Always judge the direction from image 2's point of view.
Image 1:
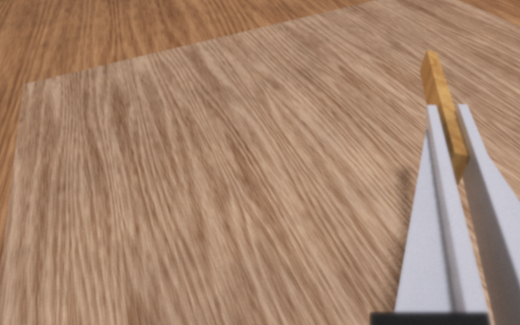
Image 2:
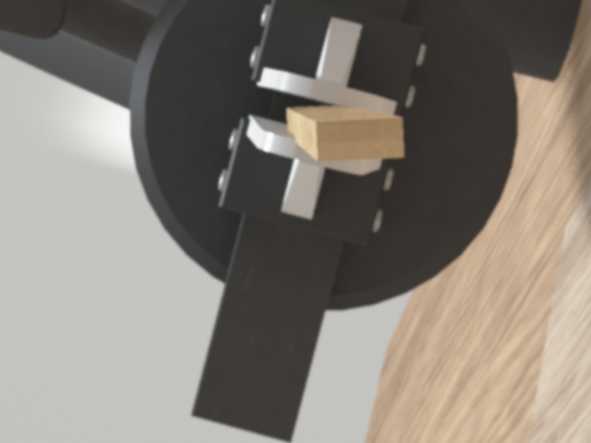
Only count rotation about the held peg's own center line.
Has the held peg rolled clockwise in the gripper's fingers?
No

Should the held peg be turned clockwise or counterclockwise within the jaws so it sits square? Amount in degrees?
Clockwise, 17 degrees
